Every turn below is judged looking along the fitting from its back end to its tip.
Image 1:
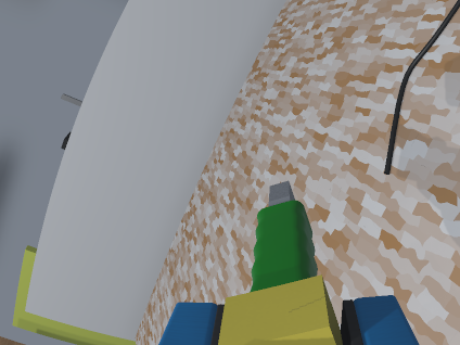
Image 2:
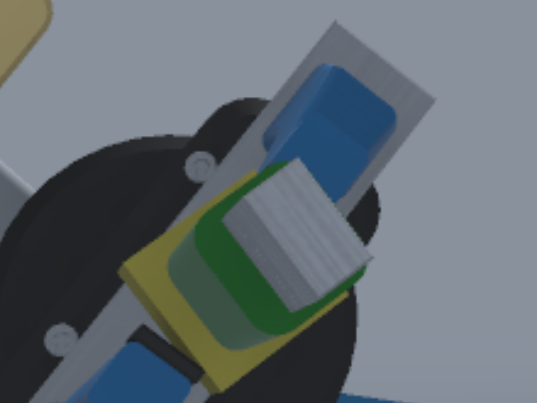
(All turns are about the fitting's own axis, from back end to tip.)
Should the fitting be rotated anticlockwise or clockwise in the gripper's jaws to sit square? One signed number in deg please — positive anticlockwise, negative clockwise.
-15

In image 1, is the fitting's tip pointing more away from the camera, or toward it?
away
